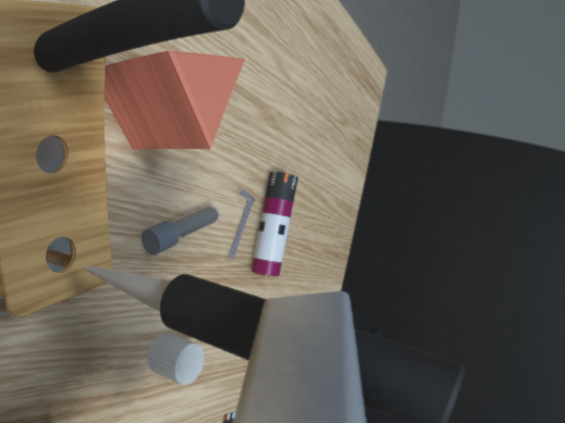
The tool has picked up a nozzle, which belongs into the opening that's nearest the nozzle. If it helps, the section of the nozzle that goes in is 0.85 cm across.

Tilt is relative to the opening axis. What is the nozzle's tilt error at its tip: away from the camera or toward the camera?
The tip is off by 3° toward the camera.

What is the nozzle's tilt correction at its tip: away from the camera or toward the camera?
The tip needs 3° away from the camera.

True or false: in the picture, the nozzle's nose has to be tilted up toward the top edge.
False

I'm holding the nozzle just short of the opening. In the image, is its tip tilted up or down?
Up

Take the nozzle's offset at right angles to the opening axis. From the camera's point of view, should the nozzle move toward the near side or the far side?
Toward the far side.

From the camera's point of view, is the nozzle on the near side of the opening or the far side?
The near side.

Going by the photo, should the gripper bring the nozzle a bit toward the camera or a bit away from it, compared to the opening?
A bit away from the camera, 0.7 mm.

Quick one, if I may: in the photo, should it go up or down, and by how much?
Up, 1.7 mm

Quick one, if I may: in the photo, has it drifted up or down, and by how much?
Down, 1.7 mm

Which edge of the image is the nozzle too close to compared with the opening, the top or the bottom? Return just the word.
bottom
